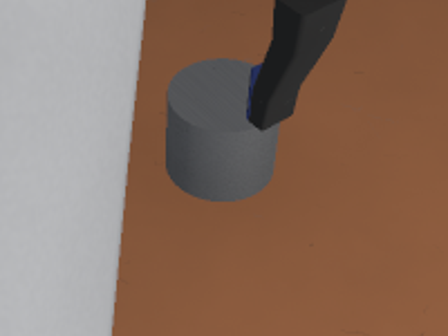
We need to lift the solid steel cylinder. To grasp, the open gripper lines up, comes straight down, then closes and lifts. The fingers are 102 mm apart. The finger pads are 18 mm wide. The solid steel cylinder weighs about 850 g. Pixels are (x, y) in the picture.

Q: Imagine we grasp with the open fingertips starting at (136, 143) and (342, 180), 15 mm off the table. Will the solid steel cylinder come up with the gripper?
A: Yes.
